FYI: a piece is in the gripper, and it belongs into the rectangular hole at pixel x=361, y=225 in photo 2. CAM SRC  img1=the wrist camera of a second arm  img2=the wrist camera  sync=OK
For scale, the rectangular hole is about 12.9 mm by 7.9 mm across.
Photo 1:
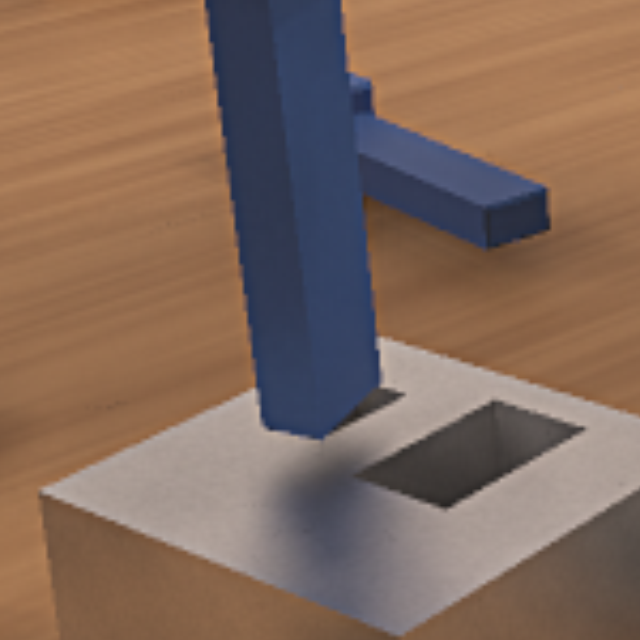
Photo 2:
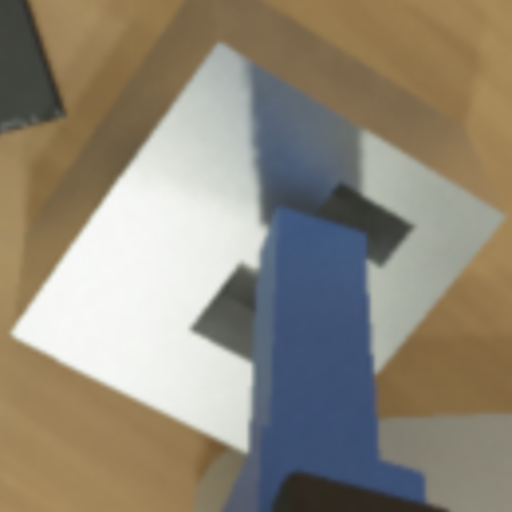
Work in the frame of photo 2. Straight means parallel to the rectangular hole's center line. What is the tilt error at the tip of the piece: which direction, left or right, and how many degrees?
Right, 6°

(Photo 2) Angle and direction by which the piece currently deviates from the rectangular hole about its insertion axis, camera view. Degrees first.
15° counterclockwise

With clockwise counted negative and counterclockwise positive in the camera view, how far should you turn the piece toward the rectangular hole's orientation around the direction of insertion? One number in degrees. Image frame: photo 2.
-15°

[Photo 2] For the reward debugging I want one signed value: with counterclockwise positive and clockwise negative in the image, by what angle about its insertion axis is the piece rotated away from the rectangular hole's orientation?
15°

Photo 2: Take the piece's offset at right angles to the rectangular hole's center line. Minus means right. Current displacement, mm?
7 mm

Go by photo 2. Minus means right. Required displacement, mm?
-7 mm
